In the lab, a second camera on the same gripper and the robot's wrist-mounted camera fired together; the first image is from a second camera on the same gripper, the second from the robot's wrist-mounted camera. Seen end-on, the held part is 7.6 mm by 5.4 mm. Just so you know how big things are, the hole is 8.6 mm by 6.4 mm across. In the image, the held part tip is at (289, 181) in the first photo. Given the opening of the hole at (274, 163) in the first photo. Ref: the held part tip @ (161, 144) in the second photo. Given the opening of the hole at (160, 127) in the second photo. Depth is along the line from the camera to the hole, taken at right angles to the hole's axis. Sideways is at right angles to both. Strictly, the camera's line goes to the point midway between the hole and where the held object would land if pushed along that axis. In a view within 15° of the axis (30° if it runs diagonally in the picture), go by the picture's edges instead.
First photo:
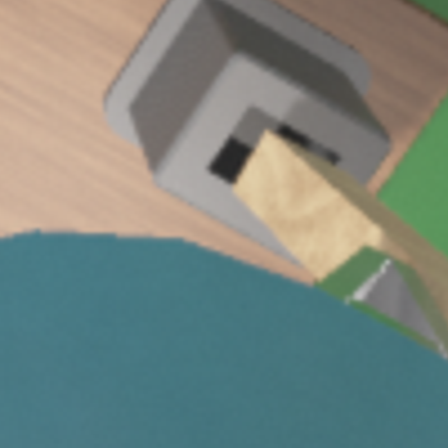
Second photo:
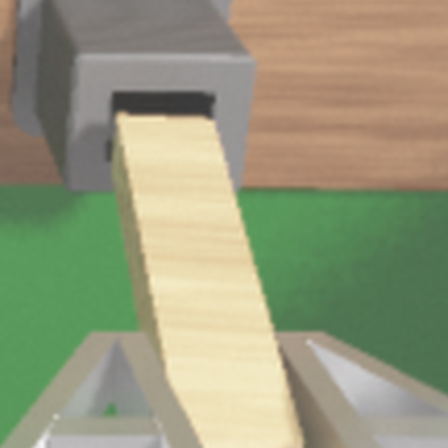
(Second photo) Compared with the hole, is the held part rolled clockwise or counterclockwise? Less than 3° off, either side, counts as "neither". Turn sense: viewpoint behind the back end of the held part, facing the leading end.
neither
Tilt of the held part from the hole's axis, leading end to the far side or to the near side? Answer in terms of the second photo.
near side
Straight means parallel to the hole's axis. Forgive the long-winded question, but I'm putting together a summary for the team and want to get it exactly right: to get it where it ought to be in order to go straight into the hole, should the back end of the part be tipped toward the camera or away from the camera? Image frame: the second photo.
Toward
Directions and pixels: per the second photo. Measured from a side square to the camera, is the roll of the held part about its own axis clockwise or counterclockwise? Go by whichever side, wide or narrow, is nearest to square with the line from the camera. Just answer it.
clockwise
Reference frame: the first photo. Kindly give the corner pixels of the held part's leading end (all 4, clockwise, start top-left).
(267, 129), (346, 172), (311, 232), (231, 190)
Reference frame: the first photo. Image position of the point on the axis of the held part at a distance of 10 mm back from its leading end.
(342, 230)
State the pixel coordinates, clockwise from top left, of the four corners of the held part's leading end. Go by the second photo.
(117, 114), (212, 119), (204, 174), (111, 169)
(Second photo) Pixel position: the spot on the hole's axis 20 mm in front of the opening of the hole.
(228, 252)
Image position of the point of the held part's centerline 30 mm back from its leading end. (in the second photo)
(221, 406)
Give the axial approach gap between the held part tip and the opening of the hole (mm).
3 mm
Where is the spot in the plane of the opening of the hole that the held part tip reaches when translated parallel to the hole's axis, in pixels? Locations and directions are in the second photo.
(152, 128)
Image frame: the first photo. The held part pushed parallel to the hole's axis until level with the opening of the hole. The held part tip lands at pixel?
(281, 165)
